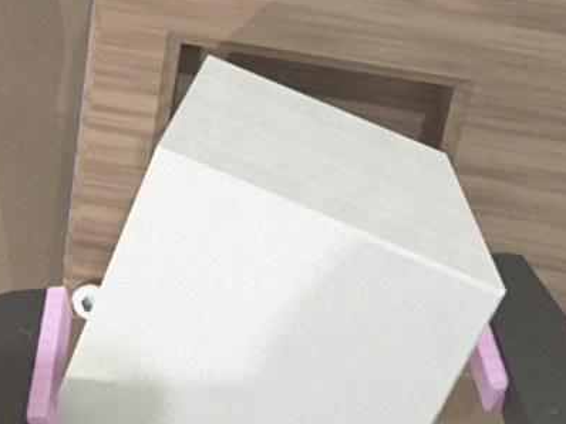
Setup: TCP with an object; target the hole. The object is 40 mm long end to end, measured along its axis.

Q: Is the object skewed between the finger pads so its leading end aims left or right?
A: right

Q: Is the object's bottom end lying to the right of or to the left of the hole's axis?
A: left

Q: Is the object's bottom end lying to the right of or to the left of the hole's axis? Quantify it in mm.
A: left, 3 mm

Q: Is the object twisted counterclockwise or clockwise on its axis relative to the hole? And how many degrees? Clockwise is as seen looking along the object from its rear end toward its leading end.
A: clockwise, 13°

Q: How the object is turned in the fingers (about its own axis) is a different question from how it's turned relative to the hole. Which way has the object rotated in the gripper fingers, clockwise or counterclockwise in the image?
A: Clockwise

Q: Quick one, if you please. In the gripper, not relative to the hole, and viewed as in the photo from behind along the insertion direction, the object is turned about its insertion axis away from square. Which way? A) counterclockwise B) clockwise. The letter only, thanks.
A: B

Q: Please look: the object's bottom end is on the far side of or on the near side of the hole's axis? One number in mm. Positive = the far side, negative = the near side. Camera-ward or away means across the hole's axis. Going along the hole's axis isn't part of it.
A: +1

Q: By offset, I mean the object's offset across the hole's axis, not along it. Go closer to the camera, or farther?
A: Closer.

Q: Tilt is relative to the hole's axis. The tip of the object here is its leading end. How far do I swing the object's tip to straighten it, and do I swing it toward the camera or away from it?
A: 3°, toward the camera

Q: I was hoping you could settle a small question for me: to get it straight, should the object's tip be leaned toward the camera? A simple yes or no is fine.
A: Yes

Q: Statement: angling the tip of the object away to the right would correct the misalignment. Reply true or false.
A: false

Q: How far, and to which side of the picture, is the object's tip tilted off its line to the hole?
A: 4° to the right

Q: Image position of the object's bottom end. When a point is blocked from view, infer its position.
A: (277, 211)

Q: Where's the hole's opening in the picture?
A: (293, 196)

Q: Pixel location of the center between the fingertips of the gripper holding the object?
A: (257, 282)

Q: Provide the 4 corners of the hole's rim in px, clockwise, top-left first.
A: (179, 46), (458, 91), (398, 332), (143, 292)

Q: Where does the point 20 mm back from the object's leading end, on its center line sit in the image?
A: (270, 276)

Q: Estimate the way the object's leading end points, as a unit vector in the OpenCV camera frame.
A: [0.10, -0.23, 0.97]

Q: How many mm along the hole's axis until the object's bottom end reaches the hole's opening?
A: 2 mm

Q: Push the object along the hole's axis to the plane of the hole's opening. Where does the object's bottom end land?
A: (277, 204)

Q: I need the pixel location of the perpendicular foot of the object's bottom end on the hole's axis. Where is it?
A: (294, 203)
